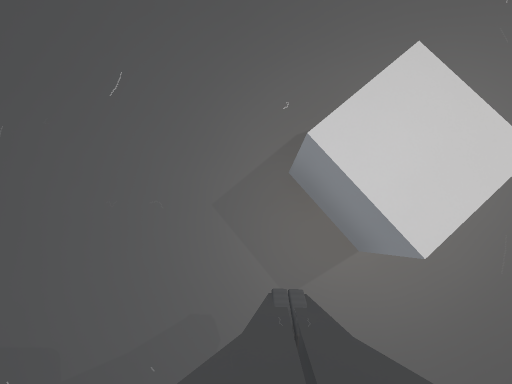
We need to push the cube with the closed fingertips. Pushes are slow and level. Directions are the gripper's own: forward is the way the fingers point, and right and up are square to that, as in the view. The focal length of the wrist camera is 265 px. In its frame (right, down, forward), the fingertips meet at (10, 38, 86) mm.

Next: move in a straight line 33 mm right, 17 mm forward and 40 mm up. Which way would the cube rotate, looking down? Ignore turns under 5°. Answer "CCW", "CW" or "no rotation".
no rotation

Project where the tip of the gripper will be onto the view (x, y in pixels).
(381, 180)

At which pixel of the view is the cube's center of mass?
(383, 164)

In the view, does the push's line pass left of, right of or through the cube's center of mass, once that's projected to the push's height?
Through it
